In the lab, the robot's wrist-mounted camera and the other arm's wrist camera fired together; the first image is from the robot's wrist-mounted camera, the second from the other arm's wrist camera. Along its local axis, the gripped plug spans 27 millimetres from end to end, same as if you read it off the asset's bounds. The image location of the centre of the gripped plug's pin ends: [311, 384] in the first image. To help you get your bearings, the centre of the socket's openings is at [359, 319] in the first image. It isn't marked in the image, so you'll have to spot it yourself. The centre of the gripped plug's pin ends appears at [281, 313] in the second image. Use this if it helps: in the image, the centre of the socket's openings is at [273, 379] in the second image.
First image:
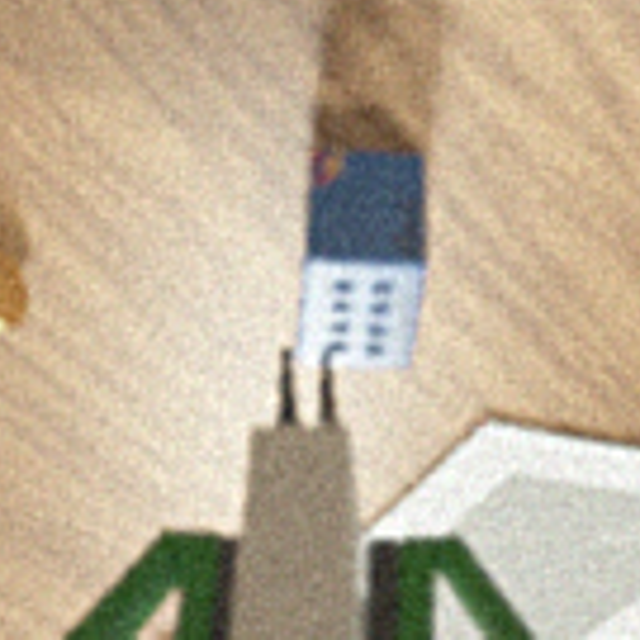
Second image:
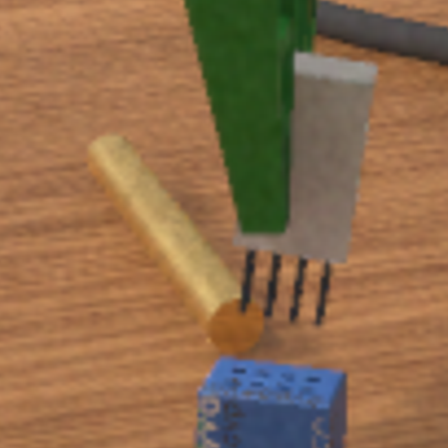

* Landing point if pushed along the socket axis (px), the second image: [280, 367]
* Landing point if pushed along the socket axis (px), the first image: [315, 316]

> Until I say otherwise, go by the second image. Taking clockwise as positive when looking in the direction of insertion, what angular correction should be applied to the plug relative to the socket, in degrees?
7°

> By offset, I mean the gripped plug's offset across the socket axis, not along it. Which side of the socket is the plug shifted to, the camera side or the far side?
The far side, 3 mm.
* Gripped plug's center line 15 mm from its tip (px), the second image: [302, 175]

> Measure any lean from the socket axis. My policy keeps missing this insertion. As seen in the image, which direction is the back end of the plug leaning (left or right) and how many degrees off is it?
Right, 6 degrees

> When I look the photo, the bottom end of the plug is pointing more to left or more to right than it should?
left
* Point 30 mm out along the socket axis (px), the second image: [280, 91]
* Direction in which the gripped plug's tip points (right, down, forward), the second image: [-0.15, 0.95, 0.28]
